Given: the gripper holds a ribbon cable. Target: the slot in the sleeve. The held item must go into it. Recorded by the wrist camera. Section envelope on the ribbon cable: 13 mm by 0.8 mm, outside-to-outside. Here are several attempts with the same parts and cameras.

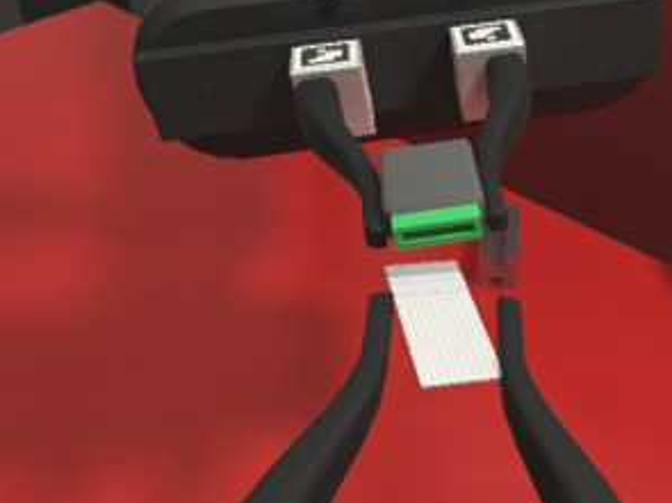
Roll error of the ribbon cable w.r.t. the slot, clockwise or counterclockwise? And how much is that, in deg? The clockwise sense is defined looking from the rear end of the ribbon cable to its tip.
Clockwise, 9°
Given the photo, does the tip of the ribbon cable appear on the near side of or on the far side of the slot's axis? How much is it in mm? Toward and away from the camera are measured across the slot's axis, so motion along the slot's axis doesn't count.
0 mm
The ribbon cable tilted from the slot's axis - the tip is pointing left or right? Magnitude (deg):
Left, 7°
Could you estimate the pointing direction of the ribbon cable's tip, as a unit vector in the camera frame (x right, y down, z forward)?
[-0.28, -0.61, 0.74]

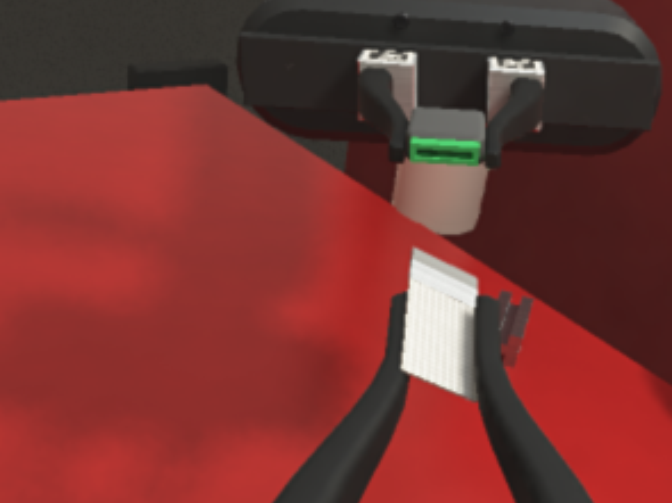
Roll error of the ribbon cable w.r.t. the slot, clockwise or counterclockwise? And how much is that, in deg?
Clockwise, 27°
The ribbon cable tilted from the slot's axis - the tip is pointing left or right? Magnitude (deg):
Left, 1°
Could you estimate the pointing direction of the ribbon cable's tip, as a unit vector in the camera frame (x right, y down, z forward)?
[-0.06, -0.64, 0.77]
